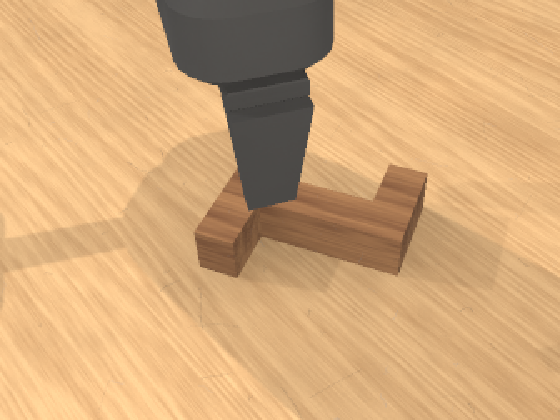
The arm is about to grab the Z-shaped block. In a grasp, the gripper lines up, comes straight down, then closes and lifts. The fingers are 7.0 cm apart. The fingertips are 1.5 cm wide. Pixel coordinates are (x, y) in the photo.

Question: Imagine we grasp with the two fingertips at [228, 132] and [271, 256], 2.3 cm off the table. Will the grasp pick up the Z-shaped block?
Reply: No
